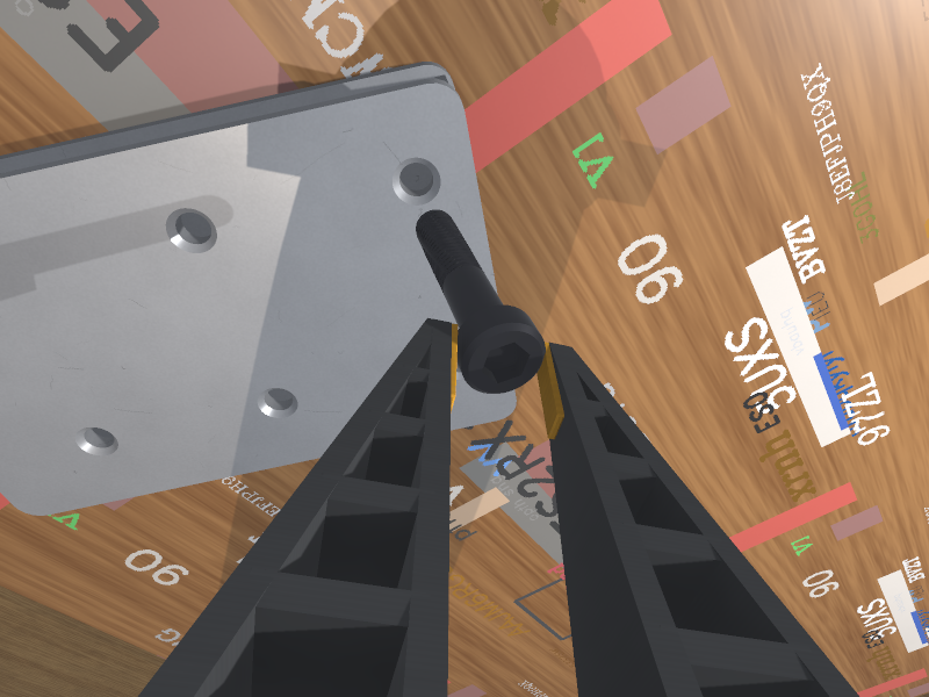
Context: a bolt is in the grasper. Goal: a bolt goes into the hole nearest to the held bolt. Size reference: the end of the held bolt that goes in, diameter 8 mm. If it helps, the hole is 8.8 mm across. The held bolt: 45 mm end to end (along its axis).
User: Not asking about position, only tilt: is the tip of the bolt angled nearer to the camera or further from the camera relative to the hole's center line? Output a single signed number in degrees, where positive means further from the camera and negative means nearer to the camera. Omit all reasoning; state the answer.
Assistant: -3
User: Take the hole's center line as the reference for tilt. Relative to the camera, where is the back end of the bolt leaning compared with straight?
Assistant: Away from the camera
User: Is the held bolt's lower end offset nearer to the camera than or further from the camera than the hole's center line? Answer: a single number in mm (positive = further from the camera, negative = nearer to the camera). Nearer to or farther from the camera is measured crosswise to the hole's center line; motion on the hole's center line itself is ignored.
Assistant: -2.9
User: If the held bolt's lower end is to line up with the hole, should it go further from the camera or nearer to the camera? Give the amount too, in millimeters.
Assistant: 2.9 mm further
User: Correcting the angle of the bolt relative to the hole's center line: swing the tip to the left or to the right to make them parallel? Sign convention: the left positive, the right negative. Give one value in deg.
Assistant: -9
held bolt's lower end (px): x=434, y=227
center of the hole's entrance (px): x=416, y=182
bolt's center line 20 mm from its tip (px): x=459, y=275
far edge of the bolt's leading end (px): x=436, y=244
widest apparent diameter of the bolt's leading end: 38 px
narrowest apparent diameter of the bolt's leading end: 35 px
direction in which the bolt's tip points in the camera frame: [-0.27, -0.58, 0.77]
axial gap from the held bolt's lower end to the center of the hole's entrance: 37.9 mm
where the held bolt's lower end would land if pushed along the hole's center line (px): x=426, y=169
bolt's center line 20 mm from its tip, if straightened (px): x=440, y=272
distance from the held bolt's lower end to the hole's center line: 4.1 mm
